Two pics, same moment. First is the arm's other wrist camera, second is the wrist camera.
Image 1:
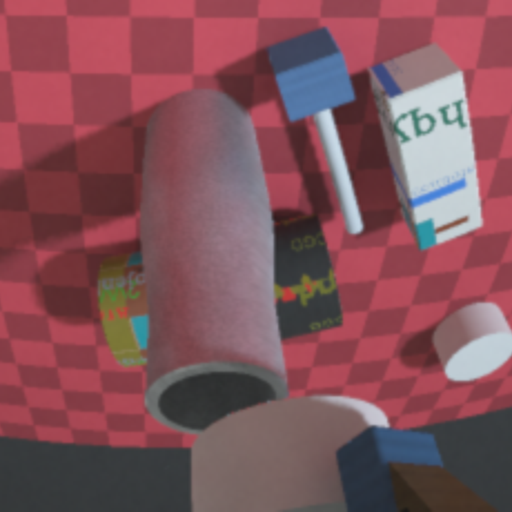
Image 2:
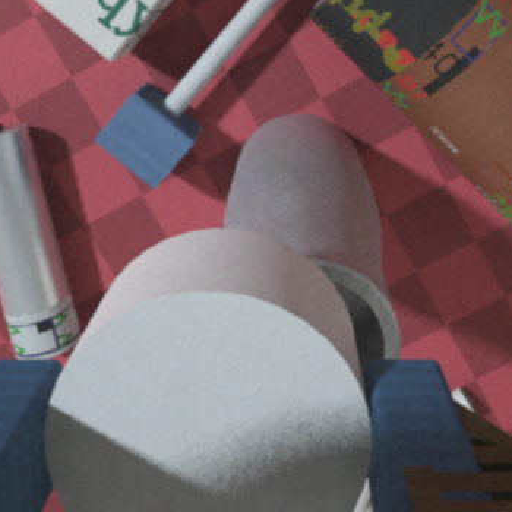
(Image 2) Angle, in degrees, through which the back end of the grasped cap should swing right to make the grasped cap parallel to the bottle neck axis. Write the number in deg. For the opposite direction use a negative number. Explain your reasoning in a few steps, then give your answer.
Leading end at (223, 353)
10 mm back along its center line: (214, 406)
If it were straight, that would be at (214, 406)
The difference has a component of 0.0 px left
At about 10.88 px/mm, that's 0.0 / 10.88 = 0.0 mm
Its back end leans asin(0.0 / 10) = 0° that way
Answer: 0
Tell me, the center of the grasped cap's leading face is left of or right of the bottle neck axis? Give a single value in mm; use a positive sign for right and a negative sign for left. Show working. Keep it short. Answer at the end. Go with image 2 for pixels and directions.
Leading end at (223, 353), bottle neck at (308, 349)
Gap along the axis ≈ 11.7 mm
Pushed straight on, it lands at (231, 306)
Its miss has a component of 78.7 px left
Scale that way ≈ 8.31 px/mm
Offset = 78.7 / 8.31 = 9.5 mm
Answer: -9.5
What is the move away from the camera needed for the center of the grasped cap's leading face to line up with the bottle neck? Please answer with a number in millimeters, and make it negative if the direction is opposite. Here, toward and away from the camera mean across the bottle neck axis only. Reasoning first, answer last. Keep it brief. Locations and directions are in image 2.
Image 2: leading end at (223, 353), bottle neck at (308, 349)
Image 1: leading end at (290, 445), bottle neck at (217, 403)
Let g be the gap along the axis, d the offset away from image 2's camera, and s the offset to the right in image 2
s ≈ -9.5 mm
In image 2 it looks 0.0 mm out along the axis: 0.46 g + 0.88 d + 0.09 s = 0.0
In image 1 it looks 7.4 mm out along the axis: 0.84 g - 0.32 d + 0.43 s = 7.4
Solving: g = 11.7 mm, d = -5.1 mm
Answer: 5.1
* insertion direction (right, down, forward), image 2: [0.00, -0.16, 0.99]
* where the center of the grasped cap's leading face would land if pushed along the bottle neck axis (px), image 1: (280, 382)
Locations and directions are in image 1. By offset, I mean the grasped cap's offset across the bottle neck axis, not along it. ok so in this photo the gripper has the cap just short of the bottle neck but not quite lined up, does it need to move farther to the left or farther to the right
farther to the left
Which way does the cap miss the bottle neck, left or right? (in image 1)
right
